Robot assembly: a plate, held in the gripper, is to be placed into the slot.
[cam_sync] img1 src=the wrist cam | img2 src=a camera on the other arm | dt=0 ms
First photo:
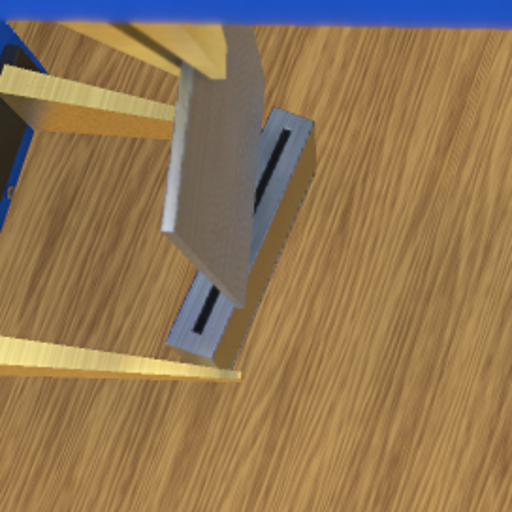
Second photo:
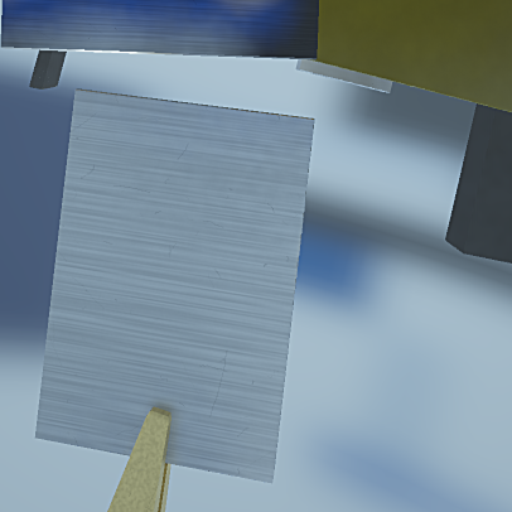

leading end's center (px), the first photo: (251, 190)
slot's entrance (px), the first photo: (244, 225)
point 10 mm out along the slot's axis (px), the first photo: (240, 215)
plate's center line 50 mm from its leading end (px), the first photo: (228, 132)
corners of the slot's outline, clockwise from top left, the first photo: (282, 128), (290, 131), (201, 332), (192, 329)
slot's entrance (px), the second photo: (168, 54)
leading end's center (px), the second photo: (193, 103)
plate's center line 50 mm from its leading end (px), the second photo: (172, 282)
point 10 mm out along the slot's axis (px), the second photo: (167, 90)
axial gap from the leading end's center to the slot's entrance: 13.4 mm
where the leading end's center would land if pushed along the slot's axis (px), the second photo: (195, 55)
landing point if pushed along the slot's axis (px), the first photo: (255, 205)
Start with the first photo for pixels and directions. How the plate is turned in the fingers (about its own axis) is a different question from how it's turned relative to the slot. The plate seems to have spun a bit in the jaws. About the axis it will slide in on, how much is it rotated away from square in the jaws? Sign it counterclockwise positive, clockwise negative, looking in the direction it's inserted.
-2°
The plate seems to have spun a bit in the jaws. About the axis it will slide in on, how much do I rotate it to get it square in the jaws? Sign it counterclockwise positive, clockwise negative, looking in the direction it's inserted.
2°
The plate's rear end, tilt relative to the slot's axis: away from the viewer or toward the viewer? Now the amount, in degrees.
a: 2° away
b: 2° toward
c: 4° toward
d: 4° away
c
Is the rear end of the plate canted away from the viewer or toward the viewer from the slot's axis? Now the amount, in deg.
toward, 4°
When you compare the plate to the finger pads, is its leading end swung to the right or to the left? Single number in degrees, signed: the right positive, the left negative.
-3
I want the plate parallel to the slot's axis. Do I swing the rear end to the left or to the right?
right
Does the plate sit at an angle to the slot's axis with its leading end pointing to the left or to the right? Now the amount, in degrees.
right, 2°
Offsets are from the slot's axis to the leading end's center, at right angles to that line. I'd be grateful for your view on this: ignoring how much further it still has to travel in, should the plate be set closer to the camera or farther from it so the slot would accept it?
closer
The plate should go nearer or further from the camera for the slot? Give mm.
Nearer, 5.2 mm.
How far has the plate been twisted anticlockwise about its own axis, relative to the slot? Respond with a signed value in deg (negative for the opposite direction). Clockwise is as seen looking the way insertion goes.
17
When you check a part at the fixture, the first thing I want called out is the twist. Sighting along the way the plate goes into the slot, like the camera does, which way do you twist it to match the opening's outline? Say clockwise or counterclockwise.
clockwise
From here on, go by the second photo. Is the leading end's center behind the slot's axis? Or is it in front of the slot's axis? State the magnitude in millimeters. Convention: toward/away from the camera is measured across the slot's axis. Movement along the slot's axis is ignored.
behind, 0.6 mm
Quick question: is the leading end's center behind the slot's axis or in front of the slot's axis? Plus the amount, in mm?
behind, 0.6 mm
